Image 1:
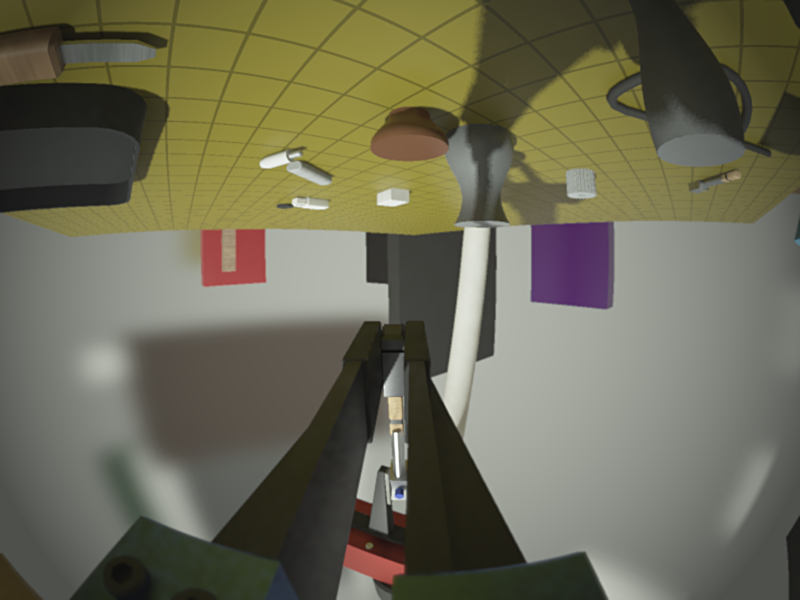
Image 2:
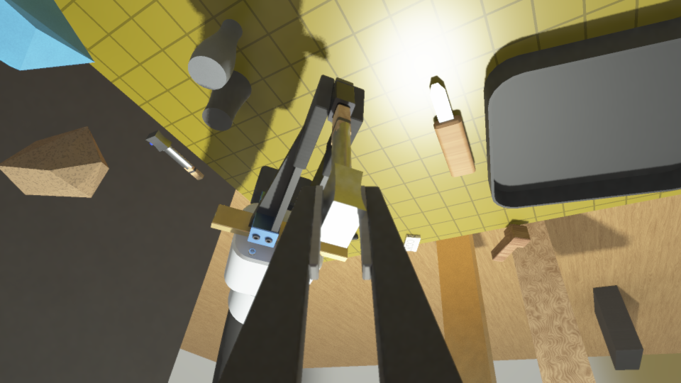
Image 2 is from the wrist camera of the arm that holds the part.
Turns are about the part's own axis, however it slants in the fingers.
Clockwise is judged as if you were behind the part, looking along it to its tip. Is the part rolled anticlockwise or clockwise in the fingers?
Clockwise
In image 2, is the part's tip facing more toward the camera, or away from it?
Away
